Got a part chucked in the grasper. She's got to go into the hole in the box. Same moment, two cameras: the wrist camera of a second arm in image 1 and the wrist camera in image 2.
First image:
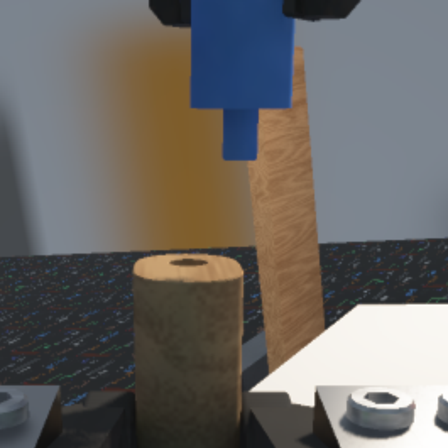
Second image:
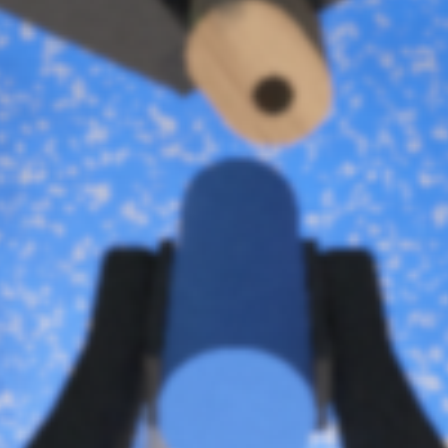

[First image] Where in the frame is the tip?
[239, 159]
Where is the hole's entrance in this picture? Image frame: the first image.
[188, 262]
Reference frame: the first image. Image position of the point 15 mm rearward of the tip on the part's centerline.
[242, 25]
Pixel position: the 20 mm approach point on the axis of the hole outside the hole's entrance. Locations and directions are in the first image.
[188, 89]
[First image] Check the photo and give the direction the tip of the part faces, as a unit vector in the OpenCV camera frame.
[0.00, 0.94, 0.35]
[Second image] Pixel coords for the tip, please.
[239, 187]
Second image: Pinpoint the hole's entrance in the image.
[273, 95]
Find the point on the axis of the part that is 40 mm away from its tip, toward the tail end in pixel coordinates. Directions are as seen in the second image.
[236, 393]
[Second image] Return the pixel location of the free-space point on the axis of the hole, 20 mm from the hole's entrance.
[277, 165]
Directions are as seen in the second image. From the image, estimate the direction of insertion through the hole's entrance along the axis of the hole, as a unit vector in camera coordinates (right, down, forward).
[0.06, -0.40, 0.91]
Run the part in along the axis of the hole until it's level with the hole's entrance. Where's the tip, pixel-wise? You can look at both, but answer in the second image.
[239, 144]
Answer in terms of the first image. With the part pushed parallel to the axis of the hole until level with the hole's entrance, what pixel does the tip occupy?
[237, 258]
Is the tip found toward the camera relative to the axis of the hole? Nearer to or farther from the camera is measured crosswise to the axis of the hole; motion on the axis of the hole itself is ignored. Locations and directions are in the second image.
No
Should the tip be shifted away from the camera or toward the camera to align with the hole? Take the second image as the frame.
Toward
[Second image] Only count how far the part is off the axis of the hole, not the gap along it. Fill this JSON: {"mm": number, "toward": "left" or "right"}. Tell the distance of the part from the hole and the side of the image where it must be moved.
{"mm": 3.9, "toward": "right"}
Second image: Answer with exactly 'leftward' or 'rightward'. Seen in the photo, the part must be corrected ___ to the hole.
rightward
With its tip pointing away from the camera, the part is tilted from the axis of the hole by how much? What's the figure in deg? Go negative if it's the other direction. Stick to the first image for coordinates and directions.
0
